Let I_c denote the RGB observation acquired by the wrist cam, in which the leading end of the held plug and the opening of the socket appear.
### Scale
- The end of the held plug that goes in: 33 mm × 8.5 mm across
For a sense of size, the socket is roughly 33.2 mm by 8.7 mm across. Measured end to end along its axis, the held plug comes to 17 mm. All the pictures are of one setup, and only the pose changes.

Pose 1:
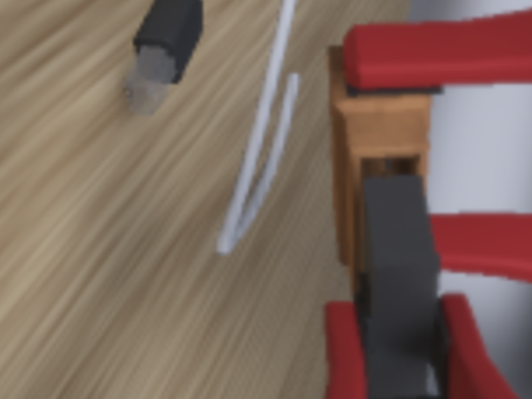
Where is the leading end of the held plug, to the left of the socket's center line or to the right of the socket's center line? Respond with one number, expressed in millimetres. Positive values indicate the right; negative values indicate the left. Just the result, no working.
-0.1
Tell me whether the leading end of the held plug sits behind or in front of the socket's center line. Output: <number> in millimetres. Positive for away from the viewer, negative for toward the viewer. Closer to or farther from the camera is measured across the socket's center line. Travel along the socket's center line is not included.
0.0
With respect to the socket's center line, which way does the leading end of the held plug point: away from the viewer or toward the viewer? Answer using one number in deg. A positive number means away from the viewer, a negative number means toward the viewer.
0.0
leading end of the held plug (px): (389,247)
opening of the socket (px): (387,229)
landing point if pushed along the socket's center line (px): (387,229)

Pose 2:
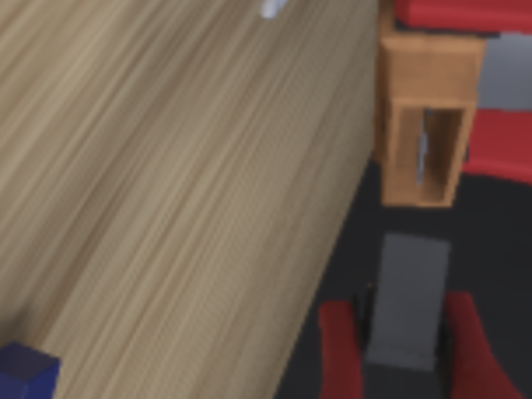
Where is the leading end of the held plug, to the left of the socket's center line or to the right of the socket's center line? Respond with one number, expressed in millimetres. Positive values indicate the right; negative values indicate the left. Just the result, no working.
-1.6
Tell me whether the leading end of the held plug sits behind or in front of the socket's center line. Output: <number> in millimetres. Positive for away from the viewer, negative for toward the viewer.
1.5
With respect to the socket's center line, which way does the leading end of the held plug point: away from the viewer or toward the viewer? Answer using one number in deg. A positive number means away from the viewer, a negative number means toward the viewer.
-19.4
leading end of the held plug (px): (413,238)
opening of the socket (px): (424,160)
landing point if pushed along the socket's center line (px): (413,164)
